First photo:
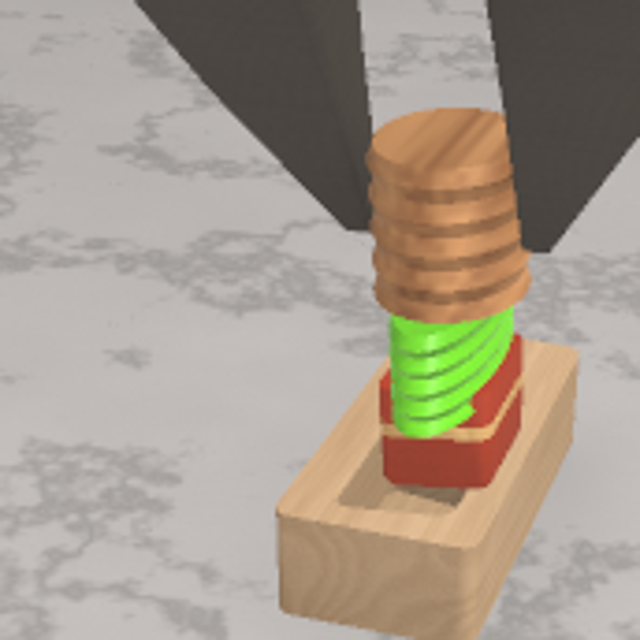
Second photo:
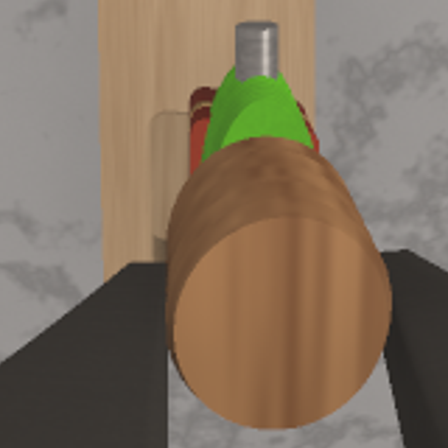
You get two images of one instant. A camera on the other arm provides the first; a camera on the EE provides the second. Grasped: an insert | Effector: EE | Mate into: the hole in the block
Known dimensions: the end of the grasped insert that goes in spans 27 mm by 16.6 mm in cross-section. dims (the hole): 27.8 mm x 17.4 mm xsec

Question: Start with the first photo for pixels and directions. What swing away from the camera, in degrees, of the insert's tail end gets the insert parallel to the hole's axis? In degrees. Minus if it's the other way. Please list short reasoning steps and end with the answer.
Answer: Tip at (456, 451)
30 mm back along its center line: (452, 271)
If it were straight, that would be at (463, 272)
The difference has a component of 1.2 px away from the camera
At about 2.72 px/mm, that's 1.2 / 2.72 = 0.4 mm
Its tail end leans asin(0.4 / 30) = 1° that way, so its tip points toward the camera
Answer: -1
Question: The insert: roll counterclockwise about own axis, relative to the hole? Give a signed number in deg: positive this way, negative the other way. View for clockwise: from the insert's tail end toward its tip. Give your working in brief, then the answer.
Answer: Across its tip, its midline runs from (408, 445) to (505, 457)
Matched to the hole, that would run from (408, 445) to (505, 457)
So it's rolled about 0°
Answer: 0
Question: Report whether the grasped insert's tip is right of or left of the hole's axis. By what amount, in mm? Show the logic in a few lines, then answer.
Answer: Tip at (456, 451), hole at (415, 468)
Gap along the axis ≈ 1.2 mm
Pushed straight in, it lands at (456, 458)
Its miss has a component of 40.4 px right
Scale that way ≈ 6.4 px/mm
Offset = 40.4 / 6.4 = 6.3 mm
Answer: 6.3 mm right
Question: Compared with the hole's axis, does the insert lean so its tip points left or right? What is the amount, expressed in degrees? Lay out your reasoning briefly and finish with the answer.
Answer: Tip at (456, 451)
30 mm back along its center line: (452, 271)
If it were straight, that would be at (463, 272)
The difference has a component of 10.6 px left
At about 6.81 px/mm, that's 10.6 / 6.81 = 1.6 mm
Its tail end leans asin(1.6 / 30) = 3° that way, so its tip points right
Answer: 3° right
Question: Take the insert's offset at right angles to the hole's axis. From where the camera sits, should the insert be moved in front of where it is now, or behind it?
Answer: in front
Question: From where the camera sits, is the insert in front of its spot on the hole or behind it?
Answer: behind
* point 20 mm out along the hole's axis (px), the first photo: (418, 351)
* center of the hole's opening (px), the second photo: (211, 196)
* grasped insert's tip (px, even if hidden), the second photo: (246, 165)
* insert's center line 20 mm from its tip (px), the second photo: (257, 218)
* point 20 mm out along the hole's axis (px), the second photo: (225, 251)
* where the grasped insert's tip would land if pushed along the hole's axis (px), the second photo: (245, 163)
